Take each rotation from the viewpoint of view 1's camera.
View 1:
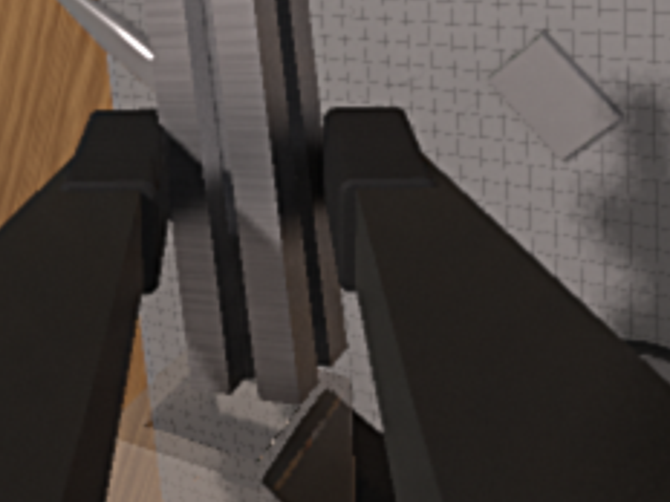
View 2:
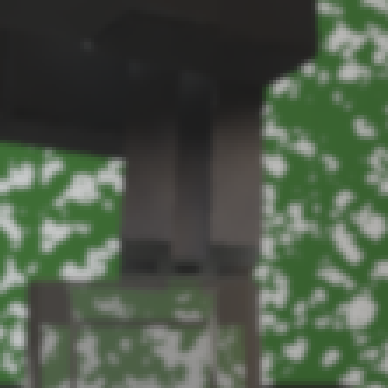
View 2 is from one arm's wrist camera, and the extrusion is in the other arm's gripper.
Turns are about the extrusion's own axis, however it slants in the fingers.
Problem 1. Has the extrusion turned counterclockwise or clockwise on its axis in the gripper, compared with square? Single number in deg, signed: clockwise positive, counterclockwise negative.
28
